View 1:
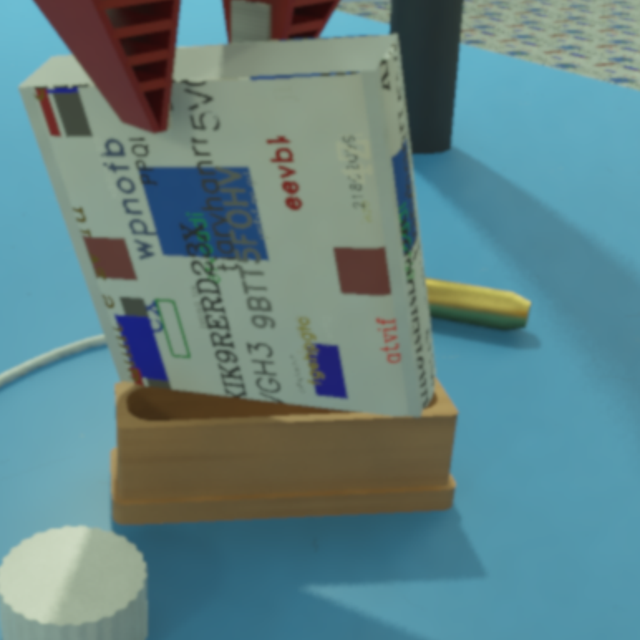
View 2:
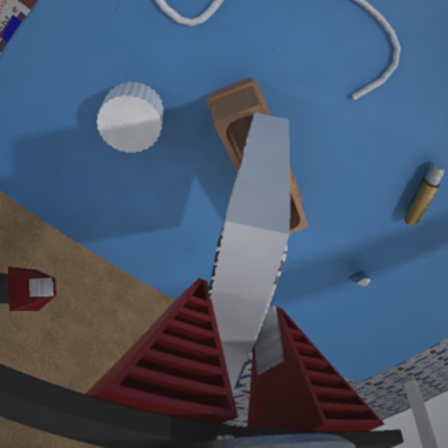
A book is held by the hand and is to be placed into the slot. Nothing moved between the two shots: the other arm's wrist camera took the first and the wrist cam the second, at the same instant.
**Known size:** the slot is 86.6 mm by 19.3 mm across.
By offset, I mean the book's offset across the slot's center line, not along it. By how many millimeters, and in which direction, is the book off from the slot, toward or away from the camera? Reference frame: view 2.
3.5 mm toward the camera
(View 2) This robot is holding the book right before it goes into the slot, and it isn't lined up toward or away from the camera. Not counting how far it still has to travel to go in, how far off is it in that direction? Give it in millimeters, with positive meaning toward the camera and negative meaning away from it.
+3.5 mm
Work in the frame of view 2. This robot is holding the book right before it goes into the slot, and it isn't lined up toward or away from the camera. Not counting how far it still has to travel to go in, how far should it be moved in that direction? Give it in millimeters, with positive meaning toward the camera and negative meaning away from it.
-3.5 mm
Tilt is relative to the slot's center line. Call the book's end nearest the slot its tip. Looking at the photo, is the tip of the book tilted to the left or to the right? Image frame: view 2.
To the right.
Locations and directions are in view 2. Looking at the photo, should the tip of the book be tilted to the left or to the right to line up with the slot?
To the left.
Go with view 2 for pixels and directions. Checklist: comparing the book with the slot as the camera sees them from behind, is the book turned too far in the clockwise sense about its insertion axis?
Yes
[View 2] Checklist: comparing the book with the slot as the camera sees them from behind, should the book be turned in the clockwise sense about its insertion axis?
No
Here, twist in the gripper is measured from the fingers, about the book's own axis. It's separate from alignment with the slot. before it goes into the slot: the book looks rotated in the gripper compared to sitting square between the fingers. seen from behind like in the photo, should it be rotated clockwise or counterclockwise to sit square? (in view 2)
clockwise
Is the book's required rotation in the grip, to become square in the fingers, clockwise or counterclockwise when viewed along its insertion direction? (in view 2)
Clockwise
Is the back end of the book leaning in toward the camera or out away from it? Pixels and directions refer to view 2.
toward
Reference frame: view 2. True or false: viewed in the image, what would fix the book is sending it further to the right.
True
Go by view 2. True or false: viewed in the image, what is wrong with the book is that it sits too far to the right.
False
